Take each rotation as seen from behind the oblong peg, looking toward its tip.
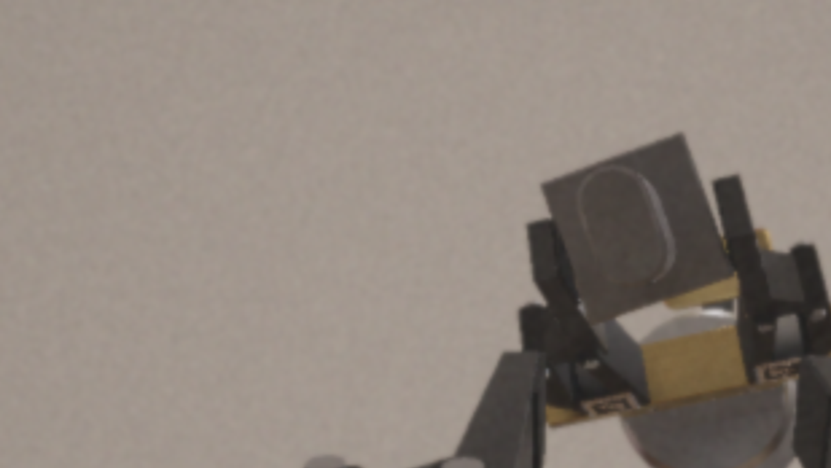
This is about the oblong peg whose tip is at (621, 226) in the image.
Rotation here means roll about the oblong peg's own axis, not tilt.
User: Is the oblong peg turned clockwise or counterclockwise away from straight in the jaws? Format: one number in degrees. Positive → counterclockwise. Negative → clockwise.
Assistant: -7

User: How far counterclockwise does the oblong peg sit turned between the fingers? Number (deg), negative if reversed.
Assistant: -7

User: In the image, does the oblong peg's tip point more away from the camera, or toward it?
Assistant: Toward
